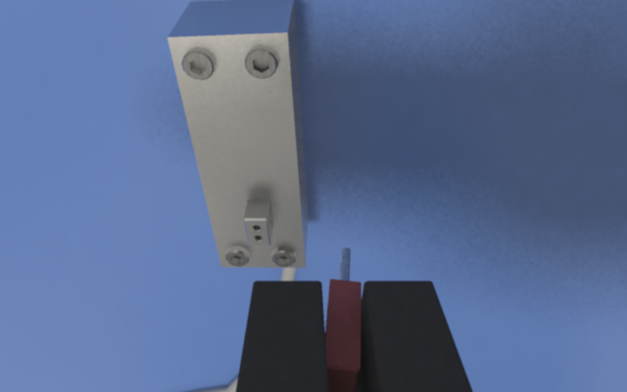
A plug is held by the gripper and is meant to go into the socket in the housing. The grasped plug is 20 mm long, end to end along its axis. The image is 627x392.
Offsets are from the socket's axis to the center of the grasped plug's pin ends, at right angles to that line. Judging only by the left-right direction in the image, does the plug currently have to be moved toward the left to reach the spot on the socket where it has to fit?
Yes

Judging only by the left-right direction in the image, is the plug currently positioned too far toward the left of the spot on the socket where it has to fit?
No

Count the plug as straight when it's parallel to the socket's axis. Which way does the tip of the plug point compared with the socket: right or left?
Right

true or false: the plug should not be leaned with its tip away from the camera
false

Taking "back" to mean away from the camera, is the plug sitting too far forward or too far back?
too far forward
